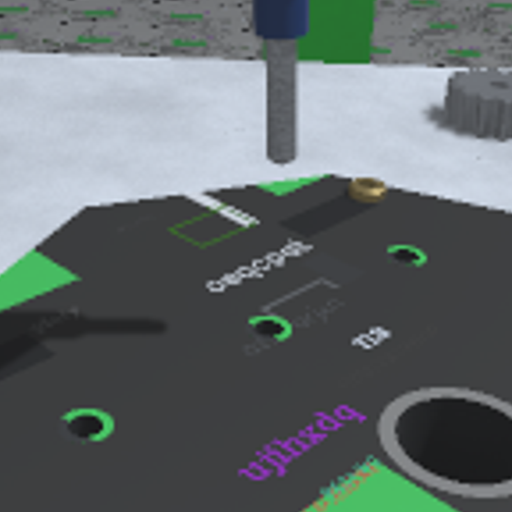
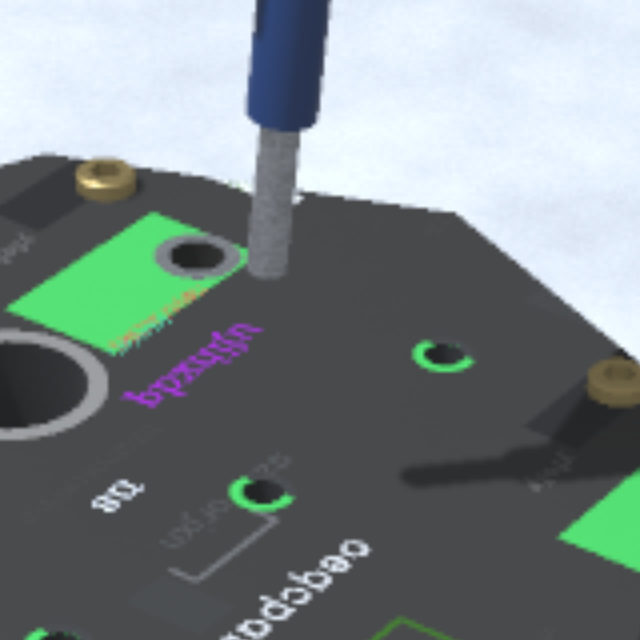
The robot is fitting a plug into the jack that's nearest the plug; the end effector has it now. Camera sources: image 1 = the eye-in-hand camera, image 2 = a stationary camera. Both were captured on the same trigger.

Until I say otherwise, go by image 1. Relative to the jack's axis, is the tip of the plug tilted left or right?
Right
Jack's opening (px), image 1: x=268, y=328
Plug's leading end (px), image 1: x=281, y=160
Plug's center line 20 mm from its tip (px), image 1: x=280, y=16
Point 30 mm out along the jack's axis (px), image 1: x=283, y=135
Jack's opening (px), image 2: x=262, y=492
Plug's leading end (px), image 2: x=265, y=273
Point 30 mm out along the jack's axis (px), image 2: x=266, y=242
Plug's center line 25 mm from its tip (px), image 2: x=288, y=50
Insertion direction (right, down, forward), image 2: [-0.10, 0.82, 0.57]
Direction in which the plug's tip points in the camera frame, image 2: [-0.17, 0.82, 0.54]
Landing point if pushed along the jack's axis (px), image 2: x=262, y=492
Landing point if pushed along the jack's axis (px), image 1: x=268, y=328
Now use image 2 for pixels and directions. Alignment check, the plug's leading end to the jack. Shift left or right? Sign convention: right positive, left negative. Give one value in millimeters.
0
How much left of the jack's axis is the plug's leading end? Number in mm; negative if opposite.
0
